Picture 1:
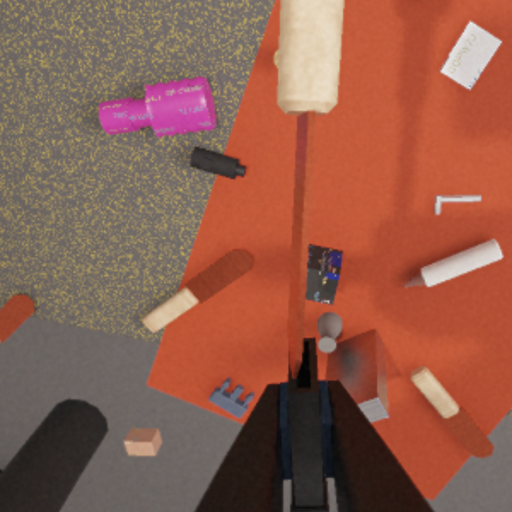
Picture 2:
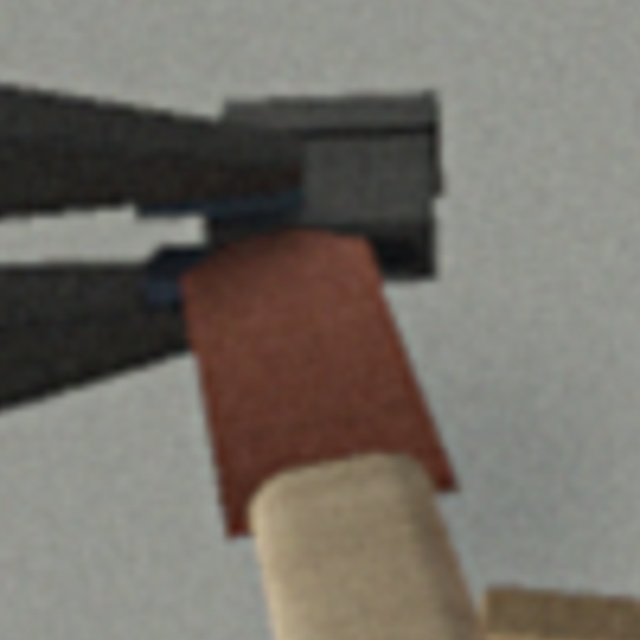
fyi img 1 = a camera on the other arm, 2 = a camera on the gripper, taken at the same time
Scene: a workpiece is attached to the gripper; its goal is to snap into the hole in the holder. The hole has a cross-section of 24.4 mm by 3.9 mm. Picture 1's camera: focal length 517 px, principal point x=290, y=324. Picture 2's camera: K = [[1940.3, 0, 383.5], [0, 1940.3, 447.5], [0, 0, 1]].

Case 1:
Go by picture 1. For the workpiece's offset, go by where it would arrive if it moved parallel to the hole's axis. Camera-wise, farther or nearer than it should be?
Nearer
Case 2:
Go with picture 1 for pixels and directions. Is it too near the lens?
Yes
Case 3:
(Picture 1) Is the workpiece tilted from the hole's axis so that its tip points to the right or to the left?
Left
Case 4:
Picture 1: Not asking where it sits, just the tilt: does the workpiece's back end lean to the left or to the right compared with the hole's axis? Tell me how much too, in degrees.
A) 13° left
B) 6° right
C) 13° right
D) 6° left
B
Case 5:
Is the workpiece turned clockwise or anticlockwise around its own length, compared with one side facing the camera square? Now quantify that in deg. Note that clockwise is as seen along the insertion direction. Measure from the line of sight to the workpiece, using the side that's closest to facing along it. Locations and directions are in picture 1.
Anticlockwise, 7°
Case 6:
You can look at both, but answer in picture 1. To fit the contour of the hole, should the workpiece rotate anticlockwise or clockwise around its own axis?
Clockwise
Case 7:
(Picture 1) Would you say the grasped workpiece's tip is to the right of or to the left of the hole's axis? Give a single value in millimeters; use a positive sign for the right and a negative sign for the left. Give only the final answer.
-2.9
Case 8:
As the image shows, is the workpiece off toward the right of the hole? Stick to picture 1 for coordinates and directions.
No
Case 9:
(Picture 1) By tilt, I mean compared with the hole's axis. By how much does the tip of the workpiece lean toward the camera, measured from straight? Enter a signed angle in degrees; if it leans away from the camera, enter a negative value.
9°
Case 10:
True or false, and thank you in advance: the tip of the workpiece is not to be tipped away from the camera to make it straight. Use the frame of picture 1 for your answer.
False
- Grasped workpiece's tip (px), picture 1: x=292, y=372
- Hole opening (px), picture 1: x=302, y=363
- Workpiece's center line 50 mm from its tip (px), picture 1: x=302, y=176
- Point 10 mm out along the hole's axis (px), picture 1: x=301, y=331
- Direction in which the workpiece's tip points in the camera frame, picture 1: [-0.04, 0.95, 0.31]
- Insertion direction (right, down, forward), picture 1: [0.06, 0.89, 0.46]
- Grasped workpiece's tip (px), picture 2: x=266, y=239
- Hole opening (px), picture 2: x=320, y=255
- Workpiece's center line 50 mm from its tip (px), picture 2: x=322, y=438
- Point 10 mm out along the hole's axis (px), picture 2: x=317, y=282
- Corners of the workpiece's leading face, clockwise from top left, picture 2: x=229, y=243, x=303, y=229, x=304, y=234, x=230, y=249
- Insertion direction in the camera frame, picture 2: [0.00, -0.41, 0.91]
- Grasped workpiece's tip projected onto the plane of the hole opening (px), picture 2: x=267, y=236
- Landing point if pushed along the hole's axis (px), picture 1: x=293, y=375
